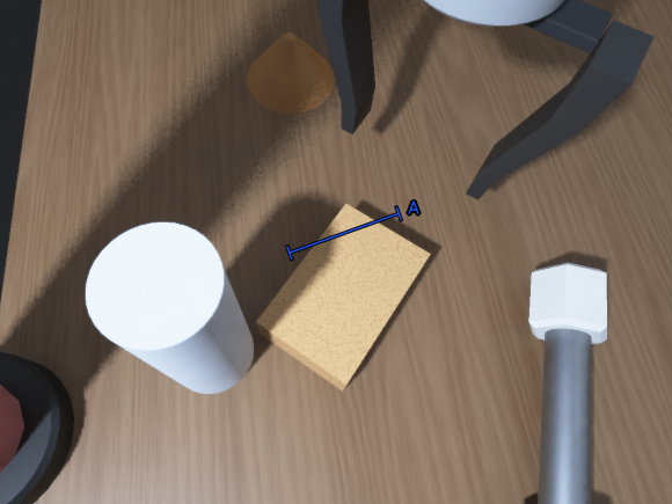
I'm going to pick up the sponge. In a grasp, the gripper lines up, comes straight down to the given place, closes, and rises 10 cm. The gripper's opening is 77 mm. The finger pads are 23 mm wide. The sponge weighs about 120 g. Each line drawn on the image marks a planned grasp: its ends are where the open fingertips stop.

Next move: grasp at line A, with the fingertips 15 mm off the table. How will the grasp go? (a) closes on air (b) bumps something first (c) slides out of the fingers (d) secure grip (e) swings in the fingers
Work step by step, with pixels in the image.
Open fingertips: (289, 252) and (398, 213)
Way in: clear.
The fingers overlap it by 12 mm from their tips.
They meet a corner or a slope.
That's too steep for friction to hold.
Answer: c
